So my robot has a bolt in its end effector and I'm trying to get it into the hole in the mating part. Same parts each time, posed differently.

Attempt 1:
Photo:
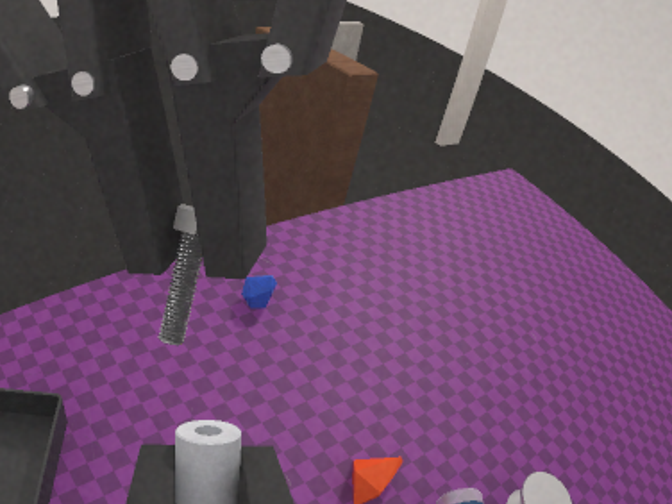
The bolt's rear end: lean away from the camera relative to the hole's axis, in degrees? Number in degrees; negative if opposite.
-5

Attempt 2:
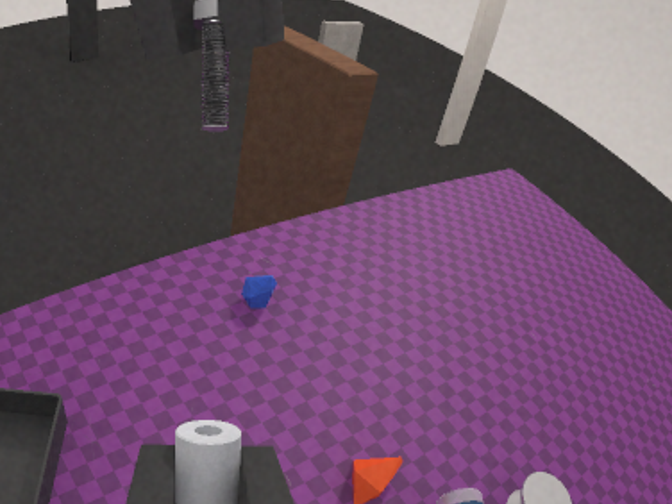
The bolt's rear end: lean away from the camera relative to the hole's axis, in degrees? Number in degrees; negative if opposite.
0

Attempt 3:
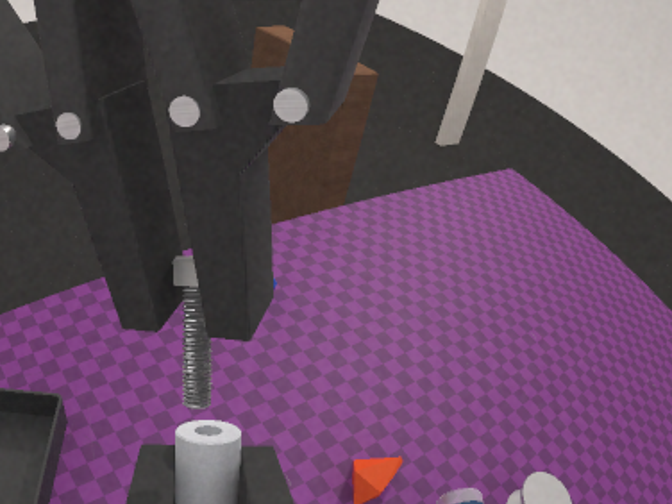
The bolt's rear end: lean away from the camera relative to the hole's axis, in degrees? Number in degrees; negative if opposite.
-1

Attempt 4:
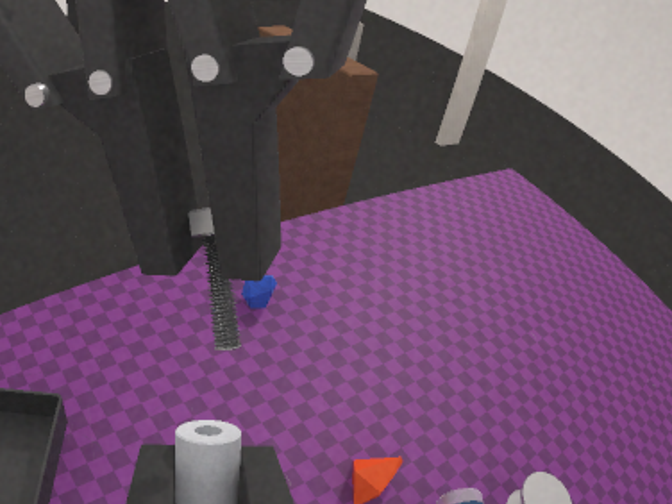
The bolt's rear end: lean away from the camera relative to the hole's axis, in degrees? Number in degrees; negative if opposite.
4

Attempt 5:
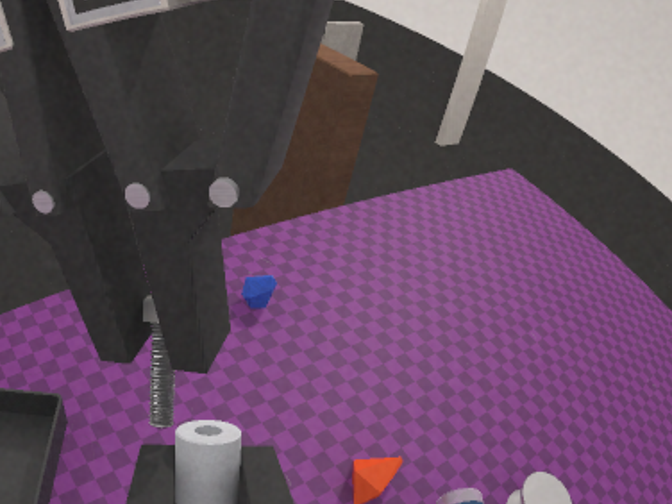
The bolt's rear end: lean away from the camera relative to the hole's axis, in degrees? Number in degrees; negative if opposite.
1
